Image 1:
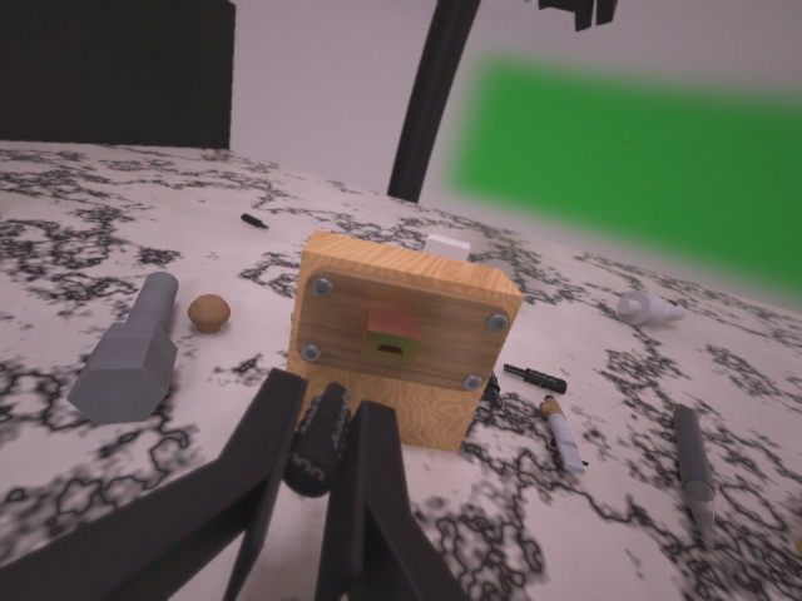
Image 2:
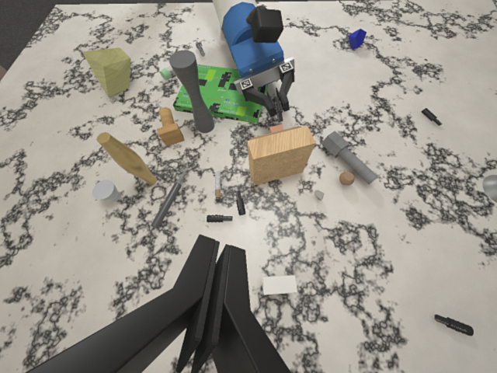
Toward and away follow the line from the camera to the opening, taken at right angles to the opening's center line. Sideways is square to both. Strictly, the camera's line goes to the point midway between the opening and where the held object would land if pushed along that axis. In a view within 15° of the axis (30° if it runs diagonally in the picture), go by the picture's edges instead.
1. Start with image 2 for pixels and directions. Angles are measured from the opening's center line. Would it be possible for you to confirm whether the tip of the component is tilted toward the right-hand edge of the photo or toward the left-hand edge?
It is tilted toward the left-hand edge.
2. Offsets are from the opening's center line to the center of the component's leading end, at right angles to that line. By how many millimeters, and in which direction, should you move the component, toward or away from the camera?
9.7 mm toward the camera
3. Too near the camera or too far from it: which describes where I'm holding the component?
Too far from it.
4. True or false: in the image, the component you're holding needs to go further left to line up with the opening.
True
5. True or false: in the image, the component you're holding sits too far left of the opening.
False
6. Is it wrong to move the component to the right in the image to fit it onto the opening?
Yes
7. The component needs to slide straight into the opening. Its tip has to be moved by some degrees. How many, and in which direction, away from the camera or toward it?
11 degrees, toward the camera.
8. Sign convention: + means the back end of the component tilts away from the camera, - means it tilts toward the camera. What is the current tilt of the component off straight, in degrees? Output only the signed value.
-11
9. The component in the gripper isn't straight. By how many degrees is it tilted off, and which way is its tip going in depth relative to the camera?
11°, tip away from the camera
